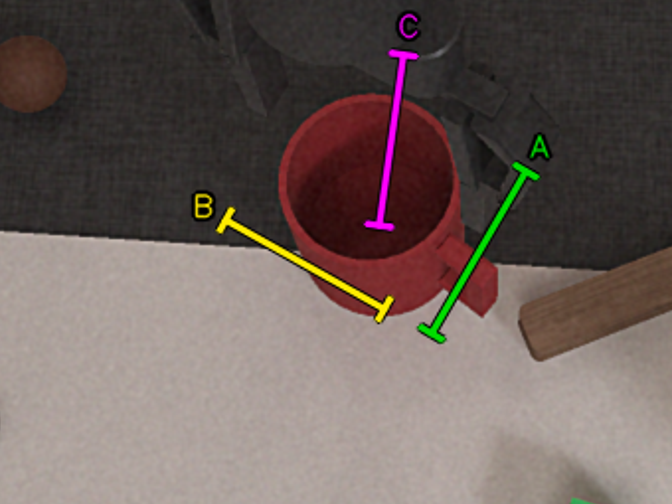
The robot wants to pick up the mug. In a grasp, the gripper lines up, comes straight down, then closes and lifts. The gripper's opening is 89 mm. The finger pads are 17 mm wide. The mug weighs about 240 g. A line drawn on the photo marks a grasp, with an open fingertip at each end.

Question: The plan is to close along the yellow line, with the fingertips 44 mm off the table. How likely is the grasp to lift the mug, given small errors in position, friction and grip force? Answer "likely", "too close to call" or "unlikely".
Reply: unlikely
